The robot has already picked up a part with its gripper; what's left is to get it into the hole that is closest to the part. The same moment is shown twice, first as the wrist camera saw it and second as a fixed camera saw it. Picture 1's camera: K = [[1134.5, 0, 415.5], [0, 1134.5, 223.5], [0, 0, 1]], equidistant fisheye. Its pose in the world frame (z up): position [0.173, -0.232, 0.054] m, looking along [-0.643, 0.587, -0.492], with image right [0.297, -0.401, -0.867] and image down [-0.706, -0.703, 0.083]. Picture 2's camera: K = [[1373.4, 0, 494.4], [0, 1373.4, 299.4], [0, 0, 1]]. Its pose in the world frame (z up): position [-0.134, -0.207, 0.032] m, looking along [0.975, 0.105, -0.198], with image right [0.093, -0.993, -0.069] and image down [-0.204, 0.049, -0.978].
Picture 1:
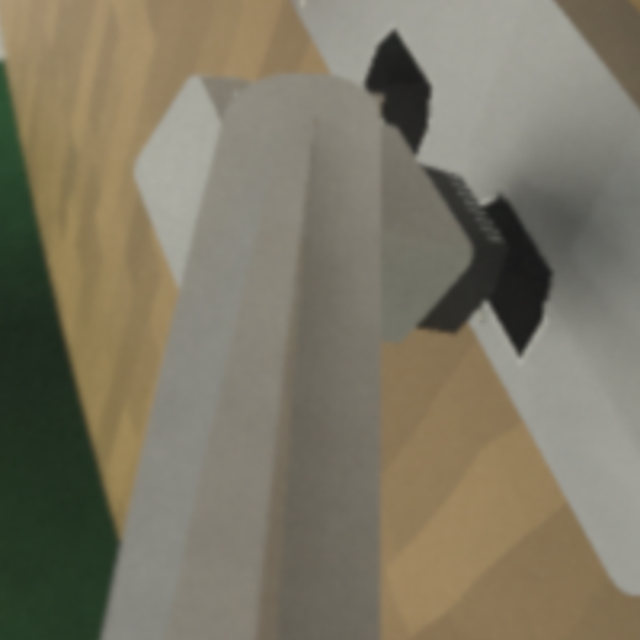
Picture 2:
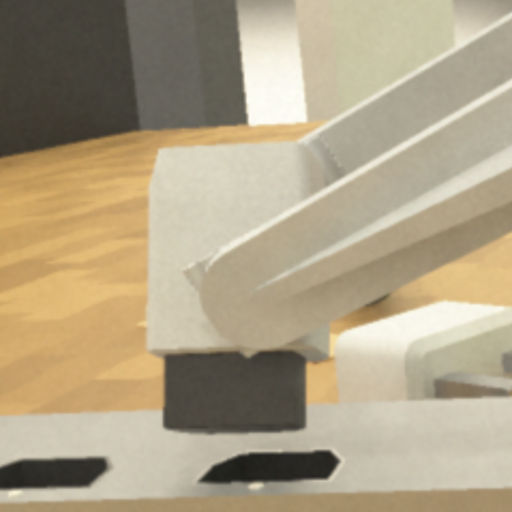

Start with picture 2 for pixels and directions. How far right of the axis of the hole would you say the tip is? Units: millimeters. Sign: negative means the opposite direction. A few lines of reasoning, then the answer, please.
Tip at (240, 430), hole at (274, 466)
Gap along the axis ≈ 6.1 mm
Pushed straight in, it lands at (244, 466)
Its miss has a component of 29.9 px left
Scale that way ≈ 6.38 px/mm
Offset = 29.9 / 6.38 = 4.7 mm
Final answer: -4.7
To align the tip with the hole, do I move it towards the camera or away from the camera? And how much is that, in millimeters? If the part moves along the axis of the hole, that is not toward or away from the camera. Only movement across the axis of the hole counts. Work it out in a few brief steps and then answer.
Picture 2: tip at (240, 430), hole at (274, 466)
Picture 1: tip at (455, 246), hole at (506, 269)
Let g be the gap along the axis, d the offset away from picture 2's camera, and s the offset to the right in picture 2
s ≈ -4.7 mm
In picture 2 it looks 6.3 mm out along the axis: 0.95 g + 0.3 d = 6.3
In picture 1 it looks -4.0 mm across the axis (down is positive): -0.83 d + 0.56 s = -4.0
Solving: g = 6.1 mm, d = 1.6 mm
Final answer: Towards, 1.6 mm
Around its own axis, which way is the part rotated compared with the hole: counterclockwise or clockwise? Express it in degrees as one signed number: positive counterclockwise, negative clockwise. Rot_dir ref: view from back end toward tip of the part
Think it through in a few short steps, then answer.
Across its tip, its midline runs from (177, 432) to (304, 428)
Matched to the hole, that would run from (178, 432) to (303, 428)
So it's rolled about 2° counterclockwise
Final answer: 2
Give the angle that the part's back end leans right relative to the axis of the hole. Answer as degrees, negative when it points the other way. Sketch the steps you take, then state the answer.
Tip at (240, 430)
30 mm back along its center line: (241, 245)
If it were straight, that would be at (220, 244)
The difference has a component of 21.0 px right
At about 6.42 px/mm, that's 21.0 / 6.42 = 3.3 mm
Its back end leans asin(3.3 / 30) = 6° that way, so its tip points left
Final answer: 6
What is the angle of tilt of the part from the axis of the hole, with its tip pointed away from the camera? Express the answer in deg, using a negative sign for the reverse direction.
-20
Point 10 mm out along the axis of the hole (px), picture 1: (445, 276)
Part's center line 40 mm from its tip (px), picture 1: (222, 192)
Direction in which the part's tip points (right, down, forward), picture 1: [0.70, 0.17, 0.69]
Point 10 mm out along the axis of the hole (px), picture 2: (268, 405)
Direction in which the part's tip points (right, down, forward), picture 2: [0.03, 0.99, -0.17]
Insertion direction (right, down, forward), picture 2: [0.07, 0.98, 0.20]
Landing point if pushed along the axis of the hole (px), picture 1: (491, 242)
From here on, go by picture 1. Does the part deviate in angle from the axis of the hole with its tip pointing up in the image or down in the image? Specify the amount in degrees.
Down, 13°
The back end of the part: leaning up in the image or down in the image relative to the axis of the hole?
Up
